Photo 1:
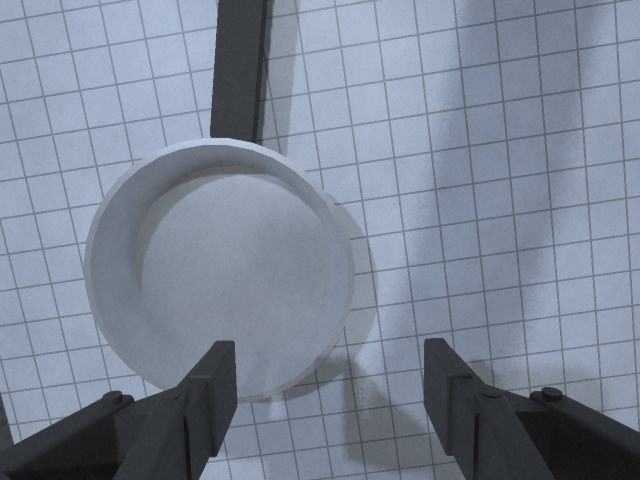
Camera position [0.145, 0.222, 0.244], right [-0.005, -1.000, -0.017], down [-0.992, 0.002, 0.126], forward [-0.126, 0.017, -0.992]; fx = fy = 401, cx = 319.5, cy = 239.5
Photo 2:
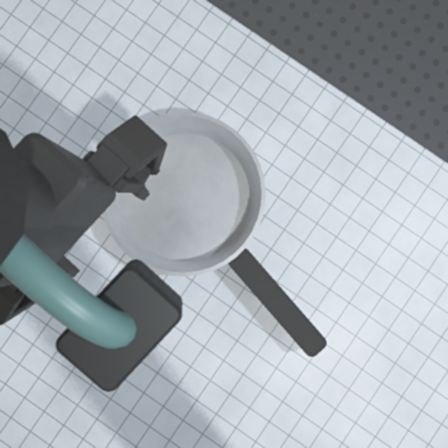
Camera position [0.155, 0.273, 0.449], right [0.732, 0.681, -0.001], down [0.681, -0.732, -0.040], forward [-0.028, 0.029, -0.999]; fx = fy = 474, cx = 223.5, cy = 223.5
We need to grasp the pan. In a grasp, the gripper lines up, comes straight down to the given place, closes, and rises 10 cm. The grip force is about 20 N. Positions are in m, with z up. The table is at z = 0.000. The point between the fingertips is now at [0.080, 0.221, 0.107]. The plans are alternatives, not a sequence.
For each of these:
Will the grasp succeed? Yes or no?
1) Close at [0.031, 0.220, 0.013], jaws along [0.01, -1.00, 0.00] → No
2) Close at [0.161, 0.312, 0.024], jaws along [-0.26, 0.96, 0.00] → No
